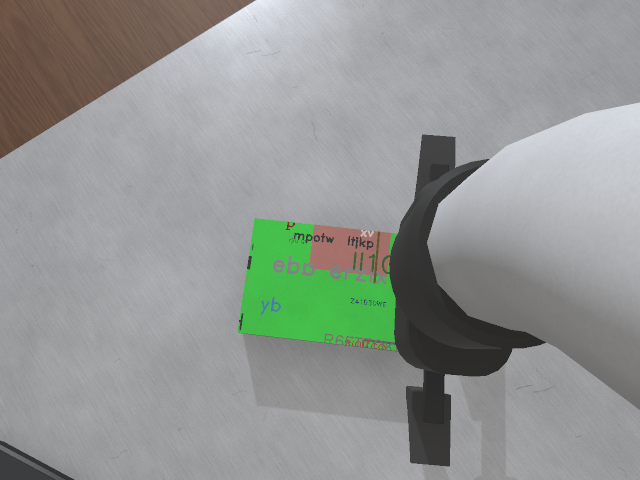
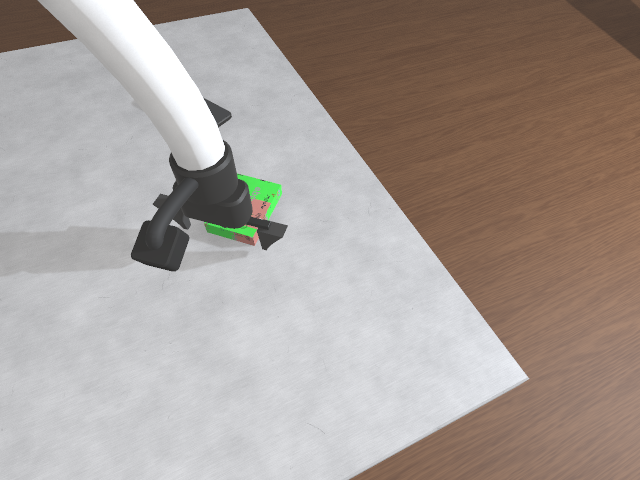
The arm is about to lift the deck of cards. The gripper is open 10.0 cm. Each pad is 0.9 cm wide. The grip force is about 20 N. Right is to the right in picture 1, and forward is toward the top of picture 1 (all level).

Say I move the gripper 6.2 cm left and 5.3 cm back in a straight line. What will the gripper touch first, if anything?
The deck of cards
